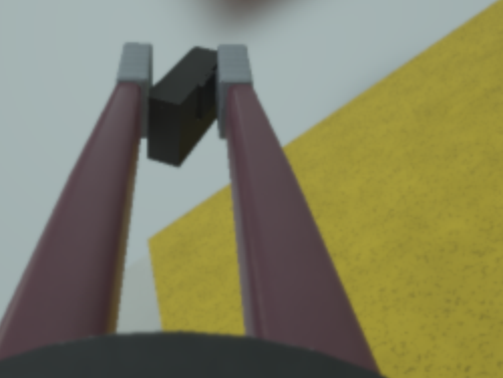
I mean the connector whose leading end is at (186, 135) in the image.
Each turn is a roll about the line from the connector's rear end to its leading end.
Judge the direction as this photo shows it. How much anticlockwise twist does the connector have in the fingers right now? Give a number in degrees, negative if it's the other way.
-24

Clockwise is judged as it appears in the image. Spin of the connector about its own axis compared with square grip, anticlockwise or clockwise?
Clockwise

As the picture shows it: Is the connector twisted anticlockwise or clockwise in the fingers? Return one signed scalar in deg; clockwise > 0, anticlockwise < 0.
24

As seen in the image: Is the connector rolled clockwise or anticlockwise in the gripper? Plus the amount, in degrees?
Clockwise, 24°
